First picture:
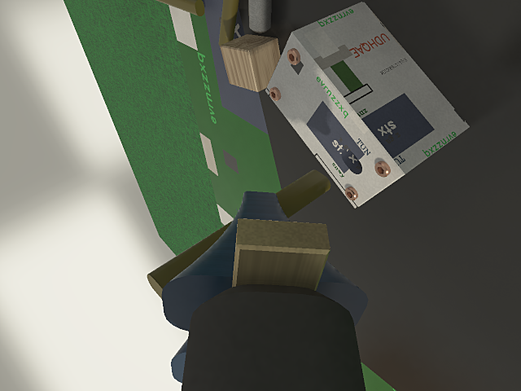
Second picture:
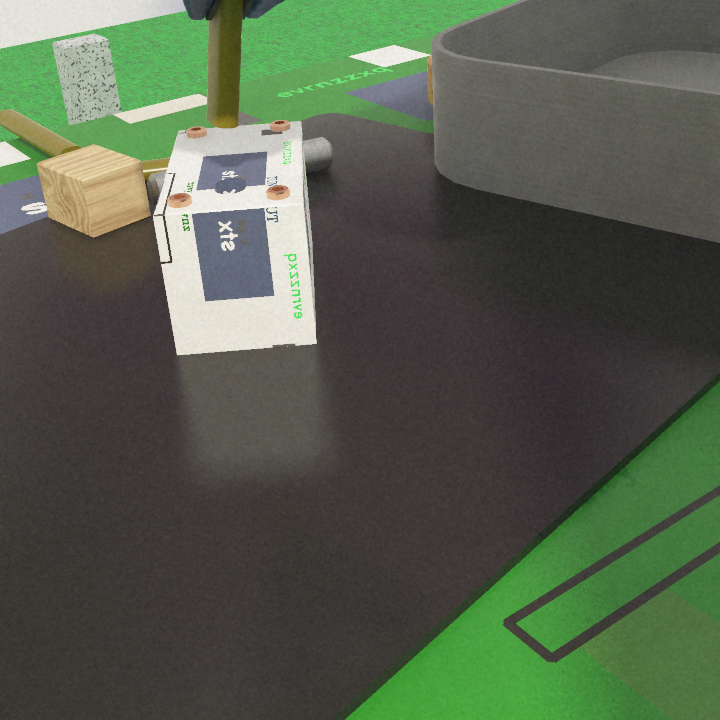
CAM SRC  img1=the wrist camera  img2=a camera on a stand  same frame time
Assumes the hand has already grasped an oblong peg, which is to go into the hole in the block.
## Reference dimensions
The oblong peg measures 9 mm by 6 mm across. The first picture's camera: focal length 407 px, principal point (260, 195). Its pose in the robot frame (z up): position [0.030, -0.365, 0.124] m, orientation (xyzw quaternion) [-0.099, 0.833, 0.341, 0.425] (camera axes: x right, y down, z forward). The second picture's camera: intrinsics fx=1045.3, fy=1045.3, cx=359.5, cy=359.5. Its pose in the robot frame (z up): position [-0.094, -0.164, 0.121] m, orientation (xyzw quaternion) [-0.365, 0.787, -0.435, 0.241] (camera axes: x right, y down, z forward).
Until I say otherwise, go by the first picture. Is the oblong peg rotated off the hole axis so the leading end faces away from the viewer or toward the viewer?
Away

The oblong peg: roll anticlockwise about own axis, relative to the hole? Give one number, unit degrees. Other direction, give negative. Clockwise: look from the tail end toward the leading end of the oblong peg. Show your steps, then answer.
Across its leading end, its midline runs from (310, 173) to (330, 187)
Matched to the hole, that would run from (311, 169) to (328, 190)
So it's rolled about 24° anticlockwise
Answer: 24

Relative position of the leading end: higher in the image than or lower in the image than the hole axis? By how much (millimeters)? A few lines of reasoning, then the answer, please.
Leading end at (320, 180), hole at (351, 161)
Gap along the axis ≈ 14.9 mm
Pushed straight in, it lands at (350, 160)
Its miss has a component of 1.8 px toward the top of the picture
Scale that way ≈ 2.87 px/mm
Offset = 1.8 / 2.87 = 0.6 mm
Answer: 0.6 mm higher

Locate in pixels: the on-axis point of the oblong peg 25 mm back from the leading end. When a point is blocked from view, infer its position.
(267, 215)

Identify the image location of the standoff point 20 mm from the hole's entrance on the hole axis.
(310, 189)

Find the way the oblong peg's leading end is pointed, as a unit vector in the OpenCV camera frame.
[0.71, -0.44, 0.55]

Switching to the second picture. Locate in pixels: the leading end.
(222, 121)

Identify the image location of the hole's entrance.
(230, 185)

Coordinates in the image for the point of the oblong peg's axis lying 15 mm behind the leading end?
(224, 54)

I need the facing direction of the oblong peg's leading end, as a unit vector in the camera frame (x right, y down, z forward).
[-0.10, 0.85, 0.52]

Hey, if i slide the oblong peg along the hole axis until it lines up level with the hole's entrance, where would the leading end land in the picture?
(230, 184)
